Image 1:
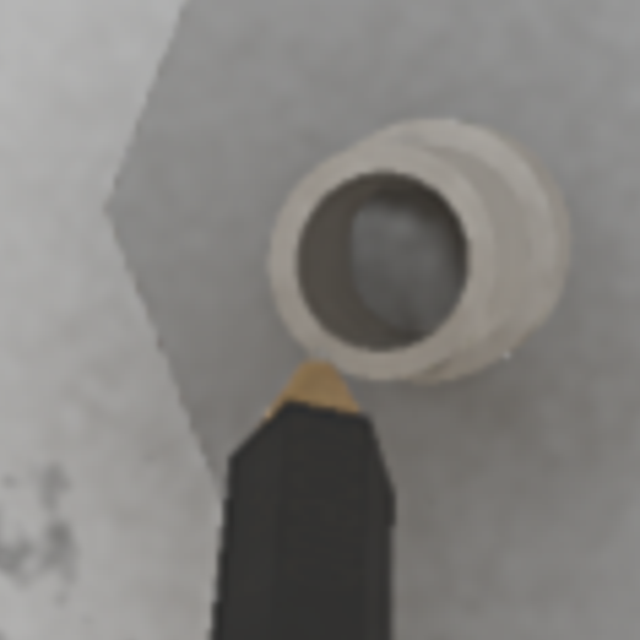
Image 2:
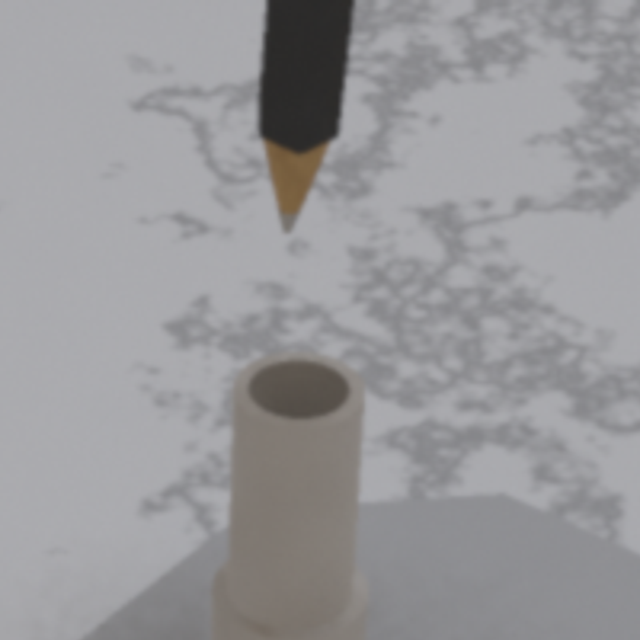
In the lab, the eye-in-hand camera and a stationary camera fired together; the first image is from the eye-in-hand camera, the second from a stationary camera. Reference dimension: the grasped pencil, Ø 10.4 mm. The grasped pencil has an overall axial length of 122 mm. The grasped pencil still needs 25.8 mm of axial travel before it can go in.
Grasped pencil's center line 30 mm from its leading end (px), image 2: [304, 58]

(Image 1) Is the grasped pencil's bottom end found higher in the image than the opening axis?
No

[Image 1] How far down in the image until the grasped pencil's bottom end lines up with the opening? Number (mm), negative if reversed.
-5
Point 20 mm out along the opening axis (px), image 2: [305, 251]
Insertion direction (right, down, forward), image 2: [0.01, 0.75, 0.66]

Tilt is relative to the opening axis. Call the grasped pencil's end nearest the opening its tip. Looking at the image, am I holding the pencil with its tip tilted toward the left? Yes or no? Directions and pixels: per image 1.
Yes
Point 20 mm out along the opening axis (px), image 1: [347, 270]

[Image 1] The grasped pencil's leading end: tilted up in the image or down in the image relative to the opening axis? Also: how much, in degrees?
Up, 18°

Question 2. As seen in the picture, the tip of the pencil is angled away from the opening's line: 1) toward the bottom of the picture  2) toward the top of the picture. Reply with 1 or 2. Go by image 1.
2
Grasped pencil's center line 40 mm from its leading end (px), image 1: [303, 617]
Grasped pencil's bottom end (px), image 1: [318, 354]
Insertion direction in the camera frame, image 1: [0.20, -0.27, 0.94]
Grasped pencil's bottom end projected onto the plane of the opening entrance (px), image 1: [366, 336]
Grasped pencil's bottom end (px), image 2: [287, 230]
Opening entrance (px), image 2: [299, 389]
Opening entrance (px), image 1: [382, 262]
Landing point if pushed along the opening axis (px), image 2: [280, 411]

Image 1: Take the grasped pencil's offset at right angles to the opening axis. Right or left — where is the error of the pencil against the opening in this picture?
Left

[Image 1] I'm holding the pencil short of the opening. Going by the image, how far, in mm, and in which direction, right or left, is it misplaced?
1 mm, left
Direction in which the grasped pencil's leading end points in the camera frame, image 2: [0.00, 0.48, 0.87]
